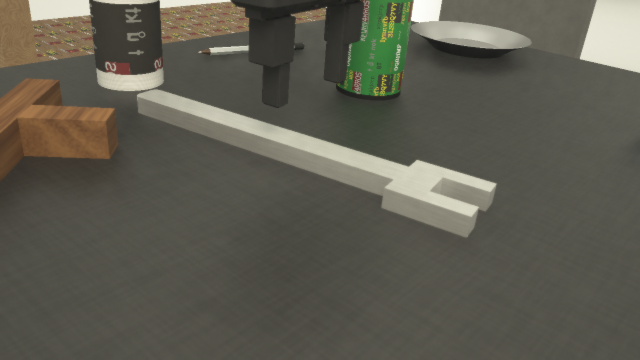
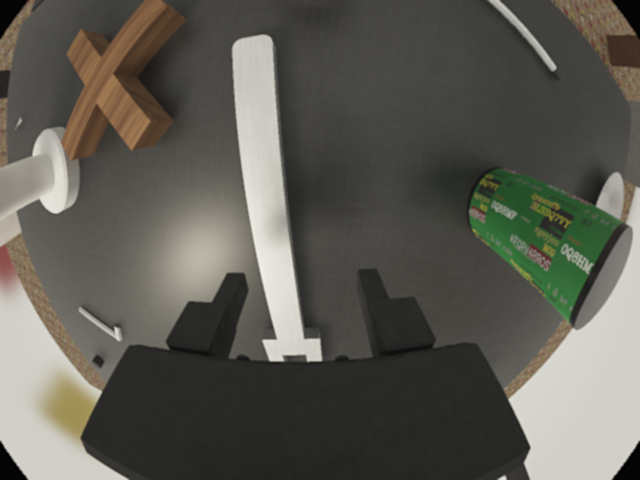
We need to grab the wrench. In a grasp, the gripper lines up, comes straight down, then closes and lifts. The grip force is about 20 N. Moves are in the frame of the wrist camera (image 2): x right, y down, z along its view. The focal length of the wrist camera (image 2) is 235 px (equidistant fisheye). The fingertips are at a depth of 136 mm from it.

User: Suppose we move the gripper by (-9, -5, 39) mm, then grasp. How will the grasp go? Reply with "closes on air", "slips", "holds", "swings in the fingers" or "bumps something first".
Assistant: holds
